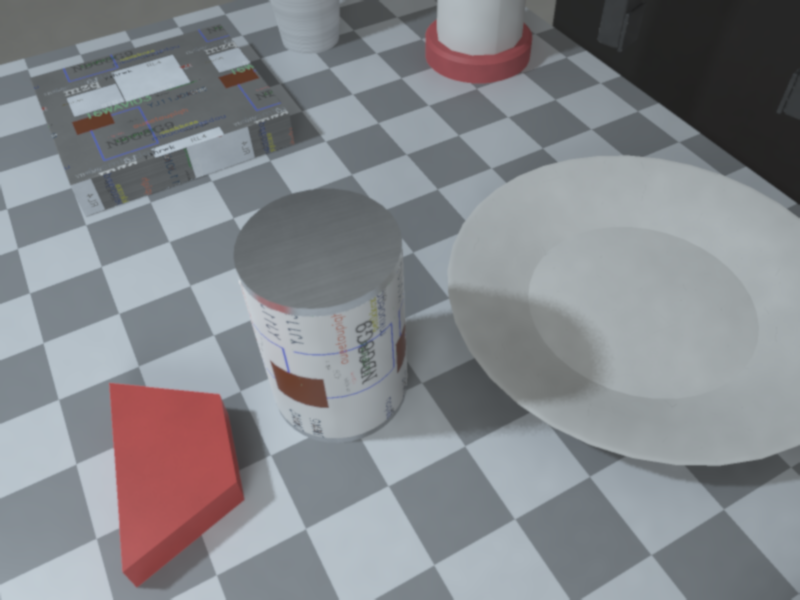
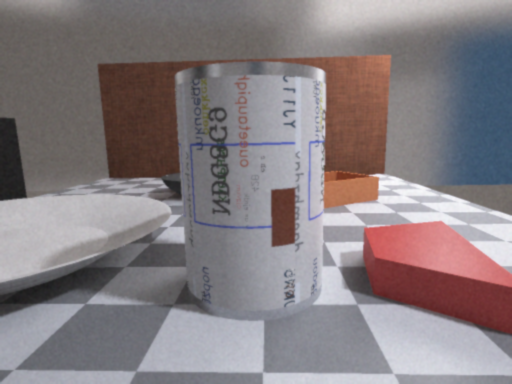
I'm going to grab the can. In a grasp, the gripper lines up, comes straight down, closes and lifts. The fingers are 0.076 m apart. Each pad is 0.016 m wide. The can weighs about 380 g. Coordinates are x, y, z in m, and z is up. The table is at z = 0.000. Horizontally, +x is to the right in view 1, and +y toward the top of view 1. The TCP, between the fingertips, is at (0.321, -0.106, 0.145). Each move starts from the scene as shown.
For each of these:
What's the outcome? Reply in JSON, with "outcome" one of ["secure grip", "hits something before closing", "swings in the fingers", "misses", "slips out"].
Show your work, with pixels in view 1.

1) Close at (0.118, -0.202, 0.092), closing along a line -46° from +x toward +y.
Open fingertips: (208, 270) and (312, 366)
Their height above the table: 0.092 m
Way in: clear.
The fingers overlap it by 0.018 m from their tips.
They meet a corner or a slope.
That's too steep for friction to hold.
Answer: {"outcome": "slips out"}

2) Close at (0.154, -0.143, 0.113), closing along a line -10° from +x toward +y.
Open fingertips: (263, 180) and (422, 196)
Their height above the table: 0.113 m
Way in: clear.
Between the pads: nothing. They close 0.003 m short of it.
Answer: {"outcome": "misses"}
